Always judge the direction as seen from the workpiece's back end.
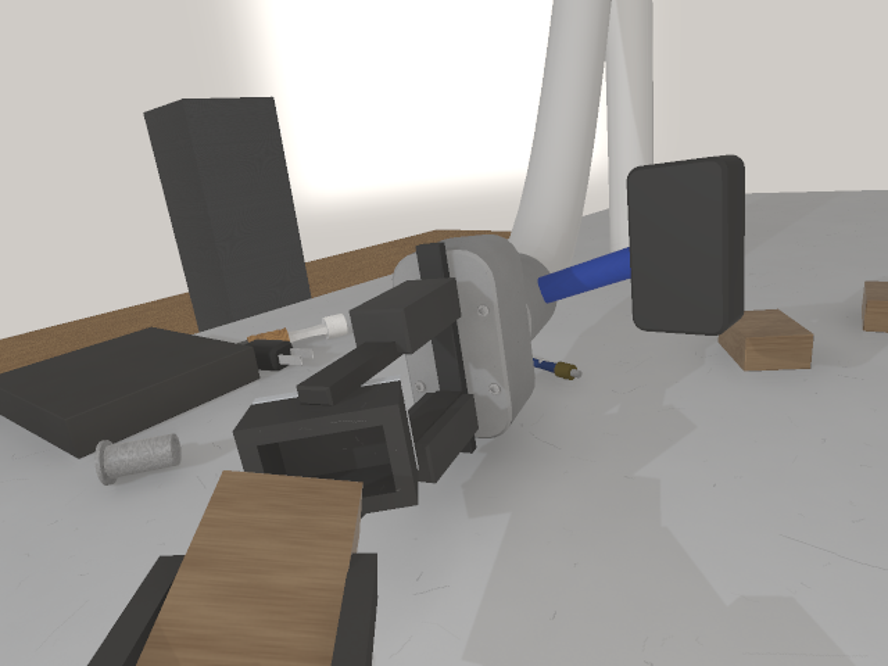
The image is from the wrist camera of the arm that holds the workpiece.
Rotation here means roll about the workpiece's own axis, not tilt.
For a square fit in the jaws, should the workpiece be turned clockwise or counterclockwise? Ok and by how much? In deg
Counterclockwise, 5 degrees
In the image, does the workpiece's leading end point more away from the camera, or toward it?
Away
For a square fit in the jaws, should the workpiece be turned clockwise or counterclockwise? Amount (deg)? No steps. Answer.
Counterclockwise, 5 degrees
